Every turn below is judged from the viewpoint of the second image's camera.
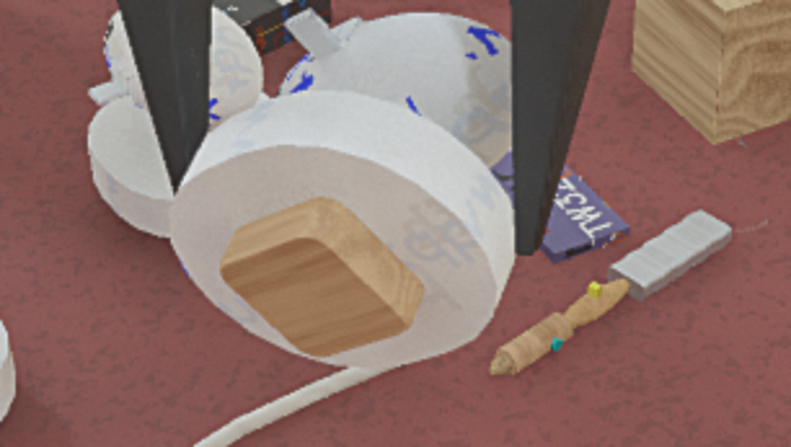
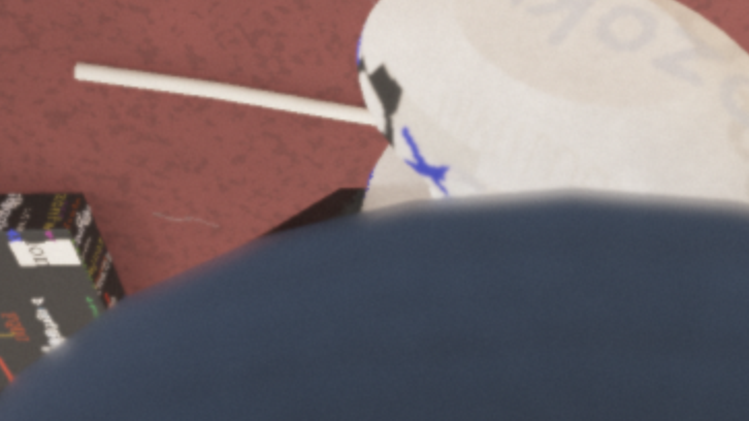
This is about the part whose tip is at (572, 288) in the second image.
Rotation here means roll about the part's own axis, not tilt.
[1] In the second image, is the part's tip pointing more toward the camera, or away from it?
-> away
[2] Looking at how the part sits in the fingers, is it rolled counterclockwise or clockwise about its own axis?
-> clockwise
